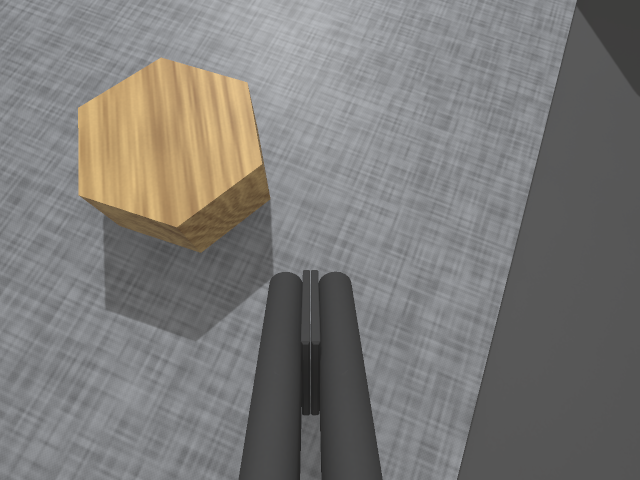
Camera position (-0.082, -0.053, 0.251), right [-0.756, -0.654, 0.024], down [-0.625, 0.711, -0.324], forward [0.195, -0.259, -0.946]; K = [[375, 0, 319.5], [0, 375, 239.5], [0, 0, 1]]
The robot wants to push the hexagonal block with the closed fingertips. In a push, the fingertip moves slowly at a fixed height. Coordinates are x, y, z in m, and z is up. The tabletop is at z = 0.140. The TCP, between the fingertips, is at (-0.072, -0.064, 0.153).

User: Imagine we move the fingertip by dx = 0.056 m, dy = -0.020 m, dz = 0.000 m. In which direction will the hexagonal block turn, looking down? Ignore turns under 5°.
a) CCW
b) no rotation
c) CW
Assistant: a
